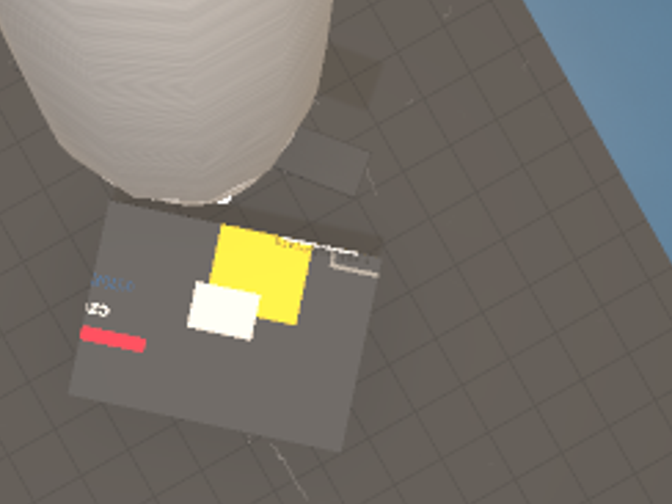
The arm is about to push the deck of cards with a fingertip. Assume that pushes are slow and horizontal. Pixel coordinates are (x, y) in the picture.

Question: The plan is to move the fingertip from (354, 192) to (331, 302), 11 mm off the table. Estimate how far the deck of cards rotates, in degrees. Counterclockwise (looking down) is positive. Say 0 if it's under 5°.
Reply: -20
